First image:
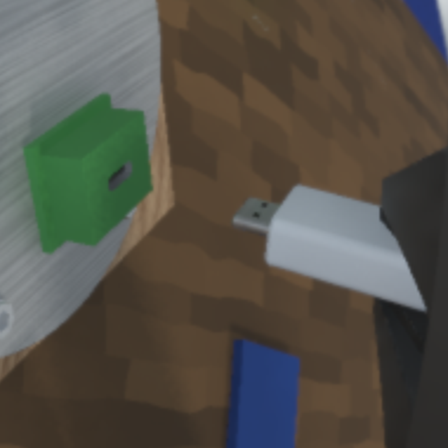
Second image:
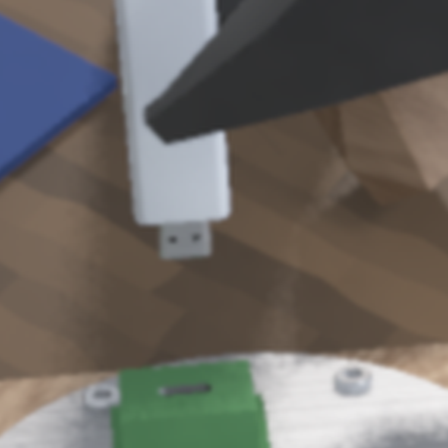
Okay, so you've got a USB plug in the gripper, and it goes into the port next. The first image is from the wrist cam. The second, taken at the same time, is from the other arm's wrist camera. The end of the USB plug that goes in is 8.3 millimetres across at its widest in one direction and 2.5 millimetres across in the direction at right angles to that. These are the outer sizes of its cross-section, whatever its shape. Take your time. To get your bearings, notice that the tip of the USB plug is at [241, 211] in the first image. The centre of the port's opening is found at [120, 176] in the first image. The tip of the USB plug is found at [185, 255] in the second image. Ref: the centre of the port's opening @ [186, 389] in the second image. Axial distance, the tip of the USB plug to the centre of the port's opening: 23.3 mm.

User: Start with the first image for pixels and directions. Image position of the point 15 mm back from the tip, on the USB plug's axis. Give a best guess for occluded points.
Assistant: [328, 236]
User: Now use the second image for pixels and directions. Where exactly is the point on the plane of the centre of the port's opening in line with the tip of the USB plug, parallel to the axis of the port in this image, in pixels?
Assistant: [195, 381]
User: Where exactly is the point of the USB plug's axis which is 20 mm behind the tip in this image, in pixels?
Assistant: [176, 134]
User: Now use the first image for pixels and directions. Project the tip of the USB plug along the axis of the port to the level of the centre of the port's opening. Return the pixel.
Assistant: [117, 192]
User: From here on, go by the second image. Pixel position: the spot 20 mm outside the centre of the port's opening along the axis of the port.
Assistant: [177, 281]
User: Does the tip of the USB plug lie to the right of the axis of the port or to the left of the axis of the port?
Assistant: Right
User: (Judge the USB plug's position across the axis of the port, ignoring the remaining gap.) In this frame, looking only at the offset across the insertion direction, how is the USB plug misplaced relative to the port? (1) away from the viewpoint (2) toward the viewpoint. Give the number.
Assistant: 1
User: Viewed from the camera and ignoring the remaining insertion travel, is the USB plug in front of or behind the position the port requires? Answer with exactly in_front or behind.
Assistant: behind
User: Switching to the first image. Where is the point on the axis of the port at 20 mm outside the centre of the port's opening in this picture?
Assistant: [225, 191]
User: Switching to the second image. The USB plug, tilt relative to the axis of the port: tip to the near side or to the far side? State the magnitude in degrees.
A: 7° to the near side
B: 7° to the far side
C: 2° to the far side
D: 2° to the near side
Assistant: A
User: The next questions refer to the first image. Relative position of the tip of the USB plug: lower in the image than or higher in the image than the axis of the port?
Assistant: Lower
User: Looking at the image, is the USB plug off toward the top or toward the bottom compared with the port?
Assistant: It's off toward the bottom of the image.
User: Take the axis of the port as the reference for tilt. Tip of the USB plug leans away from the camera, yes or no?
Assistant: No
